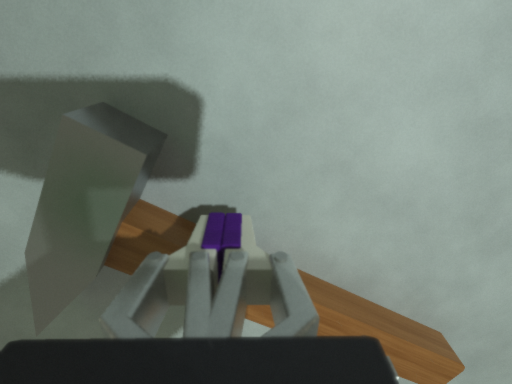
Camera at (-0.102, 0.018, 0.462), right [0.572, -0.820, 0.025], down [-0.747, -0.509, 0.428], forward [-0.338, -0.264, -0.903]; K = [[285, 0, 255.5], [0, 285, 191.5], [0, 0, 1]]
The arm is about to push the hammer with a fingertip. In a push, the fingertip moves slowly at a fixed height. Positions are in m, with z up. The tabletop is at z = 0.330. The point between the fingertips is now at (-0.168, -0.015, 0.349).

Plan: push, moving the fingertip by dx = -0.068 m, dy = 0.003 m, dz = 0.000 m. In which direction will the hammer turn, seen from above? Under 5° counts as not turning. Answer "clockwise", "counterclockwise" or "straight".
clockwise

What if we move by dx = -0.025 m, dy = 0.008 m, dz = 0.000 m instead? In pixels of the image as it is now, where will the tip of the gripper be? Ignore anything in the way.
(184, 257)

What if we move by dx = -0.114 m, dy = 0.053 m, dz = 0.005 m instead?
(27, 338)

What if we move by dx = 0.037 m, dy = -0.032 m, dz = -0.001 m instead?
(328, 206)
